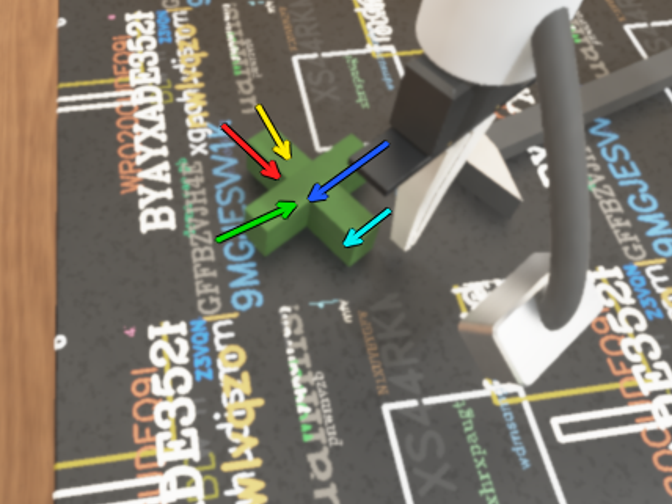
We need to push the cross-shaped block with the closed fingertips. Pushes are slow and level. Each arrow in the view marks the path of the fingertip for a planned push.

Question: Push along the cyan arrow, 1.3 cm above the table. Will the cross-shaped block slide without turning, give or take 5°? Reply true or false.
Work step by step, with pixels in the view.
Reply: The push goes from (388, 211) to (346, 243).
In the view, it goes mostly left.
The center of mass is at (309, 193).
The push's line passes below the center of mass.
Pushing left, below the center of mass, turns it clockwise.
Answer: false
